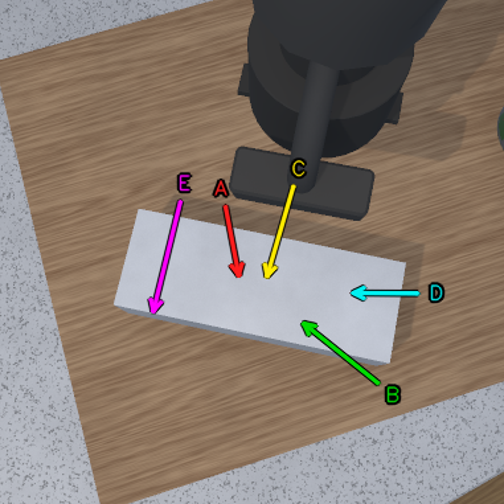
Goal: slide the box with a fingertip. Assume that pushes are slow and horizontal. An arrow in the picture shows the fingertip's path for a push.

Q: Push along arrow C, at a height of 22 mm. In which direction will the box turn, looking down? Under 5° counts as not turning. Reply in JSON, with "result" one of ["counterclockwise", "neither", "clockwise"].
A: {"result": "neither"}
